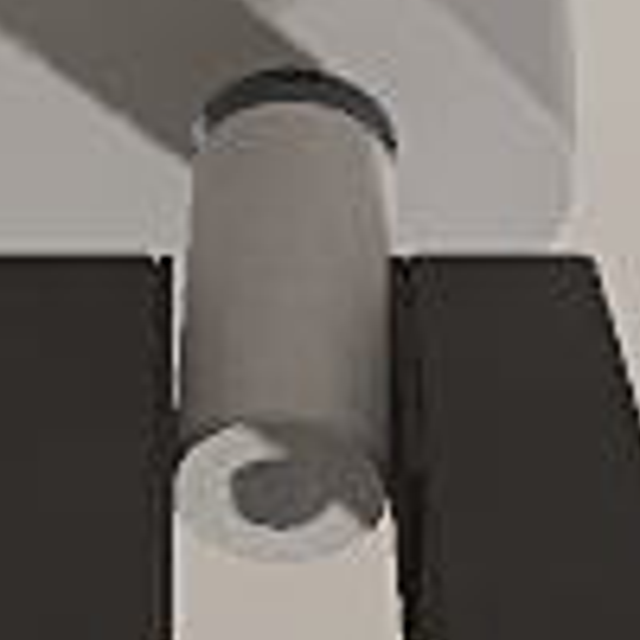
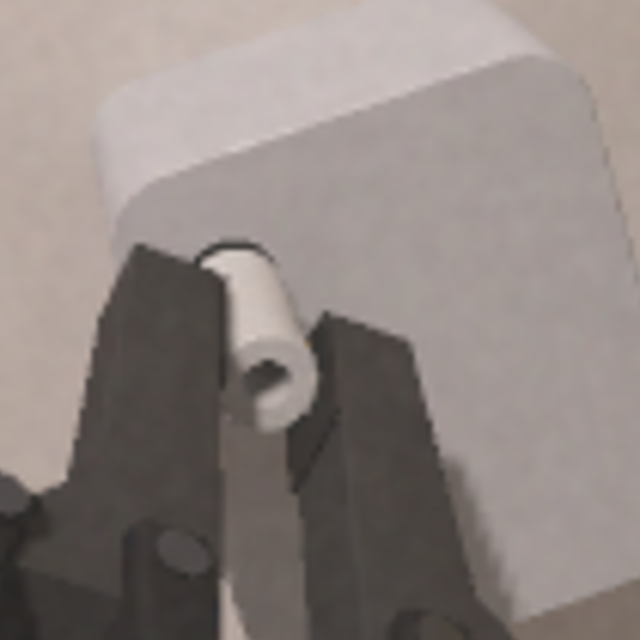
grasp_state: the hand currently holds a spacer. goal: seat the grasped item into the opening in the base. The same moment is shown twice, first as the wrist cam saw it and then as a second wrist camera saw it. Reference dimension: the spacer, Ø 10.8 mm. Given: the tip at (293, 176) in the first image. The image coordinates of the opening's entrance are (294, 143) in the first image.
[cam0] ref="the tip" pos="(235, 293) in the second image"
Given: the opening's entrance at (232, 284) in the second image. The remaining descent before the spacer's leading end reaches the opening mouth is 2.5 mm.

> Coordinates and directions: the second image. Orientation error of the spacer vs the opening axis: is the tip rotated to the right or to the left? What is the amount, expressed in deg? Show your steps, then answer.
Tip at (235, 293)
20 mm back along its center line: (263, 374)
If it were straight, that would be at (262, 373)
The difference has a component of 0.2 px to the right
At about 9.84 px/mm, that's 0.2 / 9.84 = 0.0 mm
Its rear end leans asin(0.0 / 20) = 0° that way
Final answer: 0 deg
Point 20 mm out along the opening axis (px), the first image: (283, 423)
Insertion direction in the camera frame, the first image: [0.05, -0.57, 0.82]
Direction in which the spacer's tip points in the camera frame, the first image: [0.06, -0.57, 0.82]
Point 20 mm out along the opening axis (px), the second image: (258, 362)
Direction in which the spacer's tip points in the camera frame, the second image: [-0.13, -0.23, 0.96]
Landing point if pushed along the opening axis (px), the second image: (232, 284)
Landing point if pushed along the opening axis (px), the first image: (294, 143)

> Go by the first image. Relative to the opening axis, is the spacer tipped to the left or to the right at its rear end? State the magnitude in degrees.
0 deg
